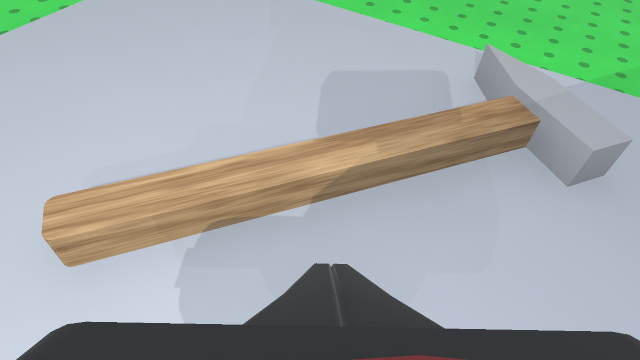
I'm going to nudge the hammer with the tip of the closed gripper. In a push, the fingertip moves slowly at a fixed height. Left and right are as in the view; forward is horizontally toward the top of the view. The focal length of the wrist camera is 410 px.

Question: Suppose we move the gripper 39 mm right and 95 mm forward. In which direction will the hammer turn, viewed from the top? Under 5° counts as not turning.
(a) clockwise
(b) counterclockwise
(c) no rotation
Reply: a

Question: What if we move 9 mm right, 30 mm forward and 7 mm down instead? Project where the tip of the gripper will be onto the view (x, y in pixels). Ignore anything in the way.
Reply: (350, 218)
